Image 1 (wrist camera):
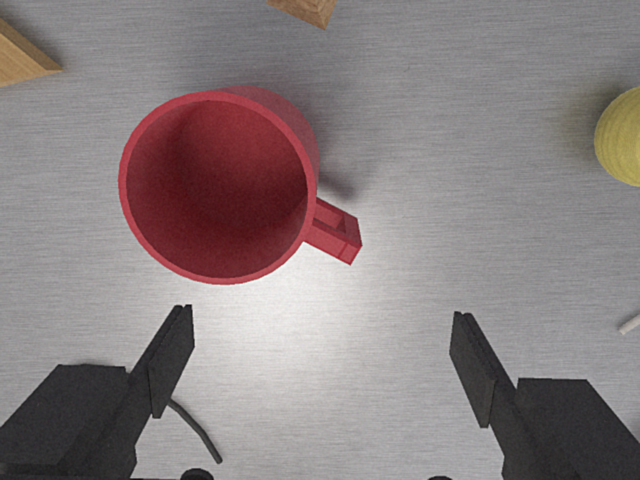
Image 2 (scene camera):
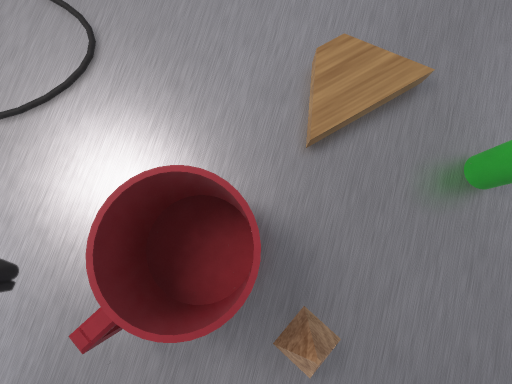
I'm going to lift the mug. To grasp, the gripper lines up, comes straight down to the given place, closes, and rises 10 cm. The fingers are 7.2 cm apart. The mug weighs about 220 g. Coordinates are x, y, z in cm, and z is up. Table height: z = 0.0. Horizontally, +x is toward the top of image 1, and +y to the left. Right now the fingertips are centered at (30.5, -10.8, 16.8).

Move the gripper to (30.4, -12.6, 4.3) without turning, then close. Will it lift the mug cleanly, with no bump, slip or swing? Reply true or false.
true

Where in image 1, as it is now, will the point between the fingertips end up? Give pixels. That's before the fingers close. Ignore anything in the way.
(360, 211)

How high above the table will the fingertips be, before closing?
4.3 cm
